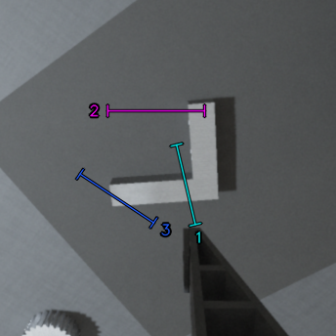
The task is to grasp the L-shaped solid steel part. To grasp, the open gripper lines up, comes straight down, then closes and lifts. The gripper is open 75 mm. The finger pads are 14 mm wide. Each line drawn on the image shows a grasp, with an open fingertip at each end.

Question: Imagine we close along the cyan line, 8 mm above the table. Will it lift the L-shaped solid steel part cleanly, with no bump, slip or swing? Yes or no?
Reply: Yes
